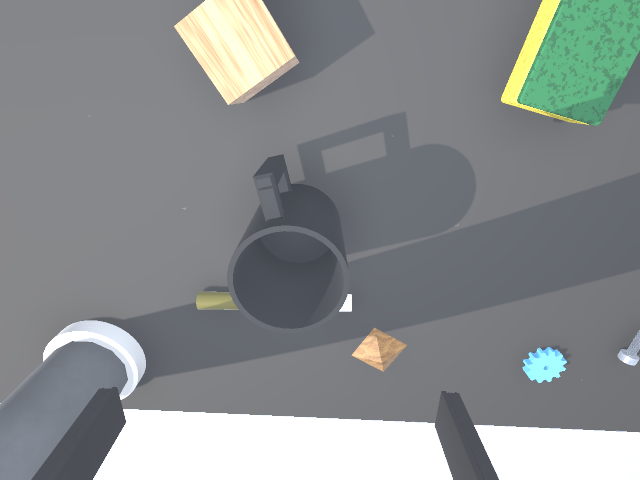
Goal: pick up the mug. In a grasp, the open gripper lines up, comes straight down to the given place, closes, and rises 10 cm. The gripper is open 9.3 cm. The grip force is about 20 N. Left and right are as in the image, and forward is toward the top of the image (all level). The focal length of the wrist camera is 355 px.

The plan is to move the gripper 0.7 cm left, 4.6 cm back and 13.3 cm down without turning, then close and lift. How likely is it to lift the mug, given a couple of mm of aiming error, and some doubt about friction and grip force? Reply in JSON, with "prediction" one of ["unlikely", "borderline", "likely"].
{"prediction": "borderline"}
